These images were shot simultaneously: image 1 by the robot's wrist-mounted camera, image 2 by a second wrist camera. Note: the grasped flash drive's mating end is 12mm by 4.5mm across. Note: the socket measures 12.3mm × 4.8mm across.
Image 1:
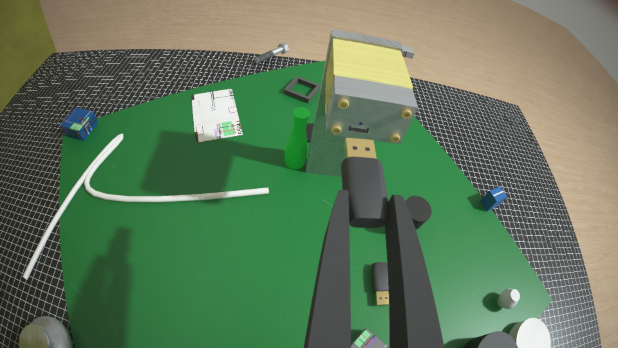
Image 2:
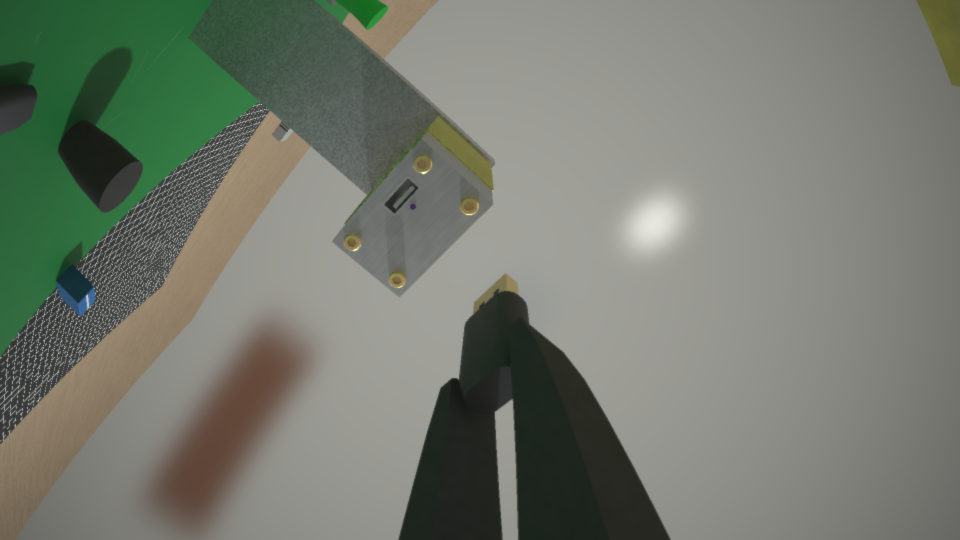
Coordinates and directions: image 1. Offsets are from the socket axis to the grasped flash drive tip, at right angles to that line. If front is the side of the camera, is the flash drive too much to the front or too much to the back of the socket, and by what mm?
Too much to the front, 33.0 mm.
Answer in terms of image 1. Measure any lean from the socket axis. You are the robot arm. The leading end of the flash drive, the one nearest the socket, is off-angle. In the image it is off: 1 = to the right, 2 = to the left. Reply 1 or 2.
2
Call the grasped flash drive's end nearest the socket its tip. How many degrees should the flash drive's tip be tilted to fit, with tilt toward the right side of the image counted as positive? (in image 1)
2°
